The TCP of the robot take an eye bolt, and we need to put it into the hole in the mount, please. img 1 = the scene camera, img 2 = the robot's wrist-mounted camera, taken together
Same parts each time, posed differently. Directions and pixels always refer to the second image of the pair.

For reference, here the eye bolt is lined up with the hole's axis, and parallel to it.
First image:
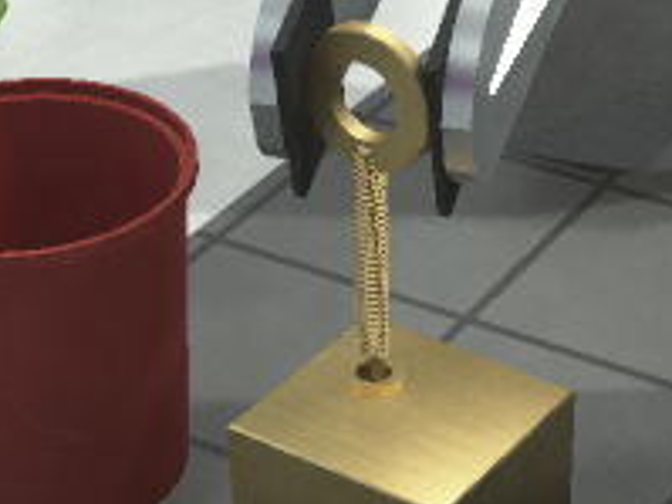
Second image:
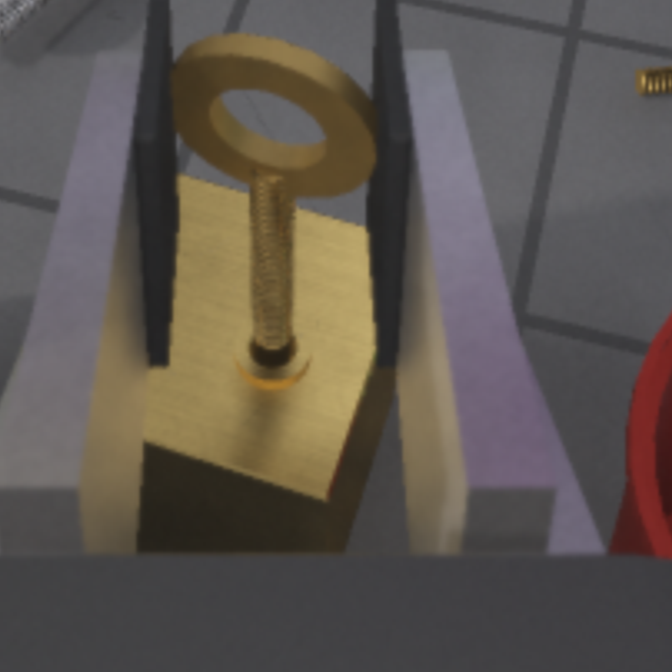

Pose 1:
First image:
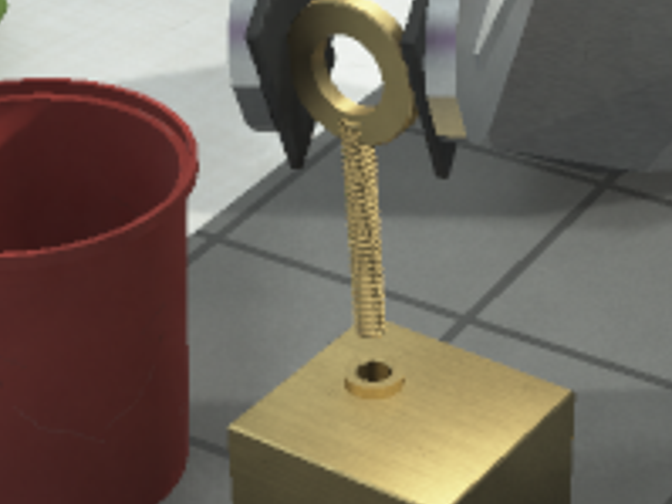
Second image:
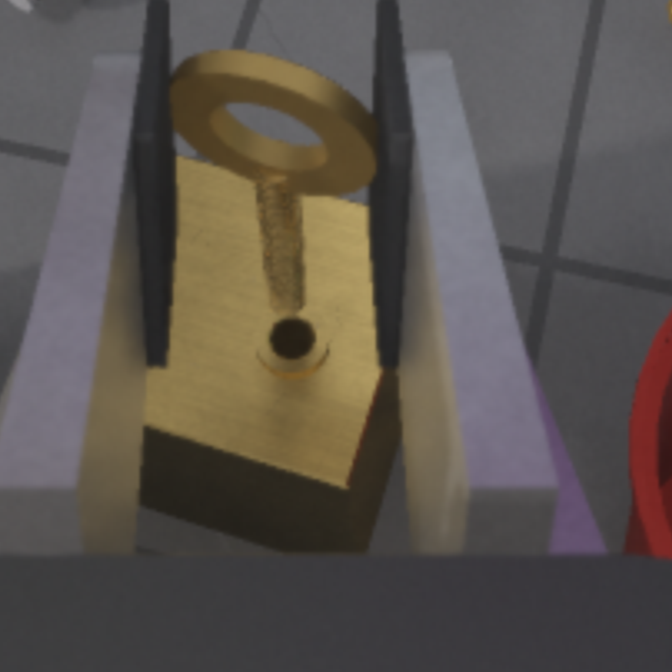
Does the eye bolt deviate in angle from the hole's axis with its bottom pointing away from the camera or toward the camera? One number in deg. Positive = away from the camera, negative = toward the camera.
0
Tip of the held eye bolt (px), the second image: (286, 298)
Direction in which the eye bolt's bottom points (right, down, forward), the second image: [0.04, 0.54, 0.84]

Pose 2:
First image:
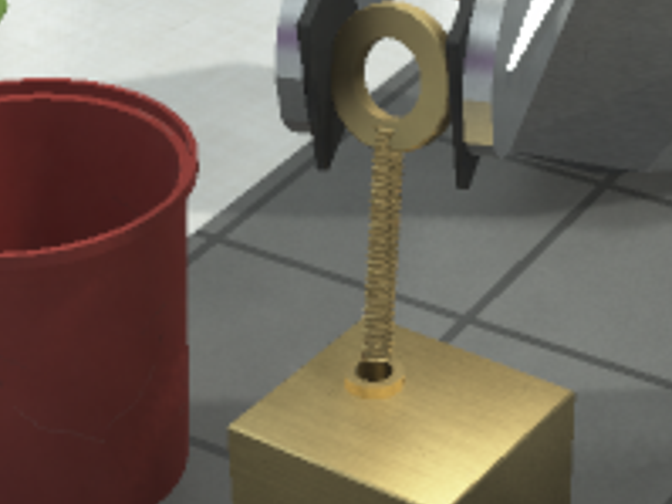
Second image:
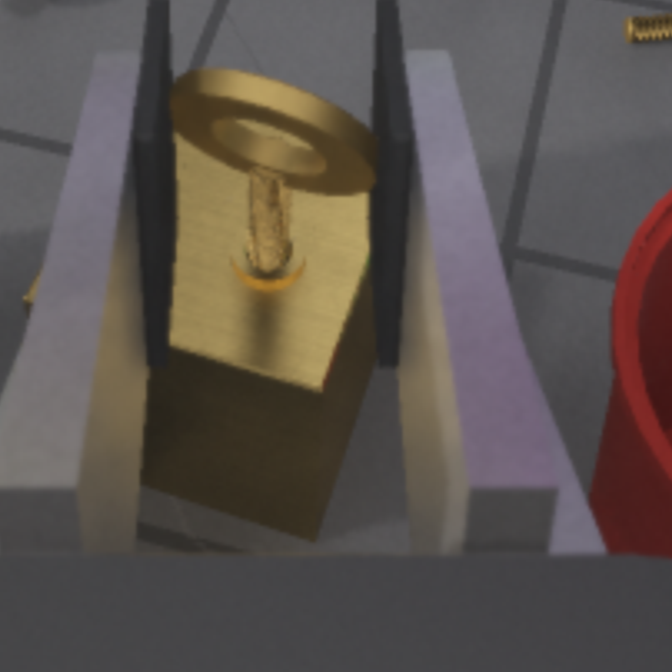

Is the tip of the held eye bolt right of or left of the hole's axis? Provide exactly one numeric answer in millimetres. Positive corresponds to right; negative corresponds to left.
-0.1

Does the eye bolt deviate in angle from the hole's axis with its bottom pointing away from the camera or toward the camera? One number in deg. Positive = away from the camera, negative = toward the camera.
17
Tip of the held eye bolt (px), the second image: (267, 251)
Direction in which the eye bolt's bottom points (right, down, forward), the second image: [-0.02, 0.41, 0.91]
